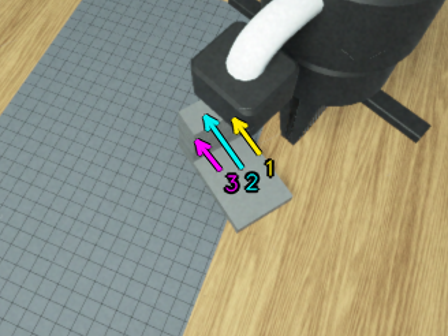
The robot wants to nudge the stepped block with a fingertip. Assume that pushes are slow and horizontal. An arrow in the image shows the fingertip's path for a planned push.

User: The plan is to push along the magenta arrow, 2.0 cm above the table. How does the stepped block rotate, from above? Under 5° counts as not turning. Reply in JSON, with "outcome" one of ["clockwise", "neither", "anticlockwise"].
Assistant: {"outcome": "clockwise"}
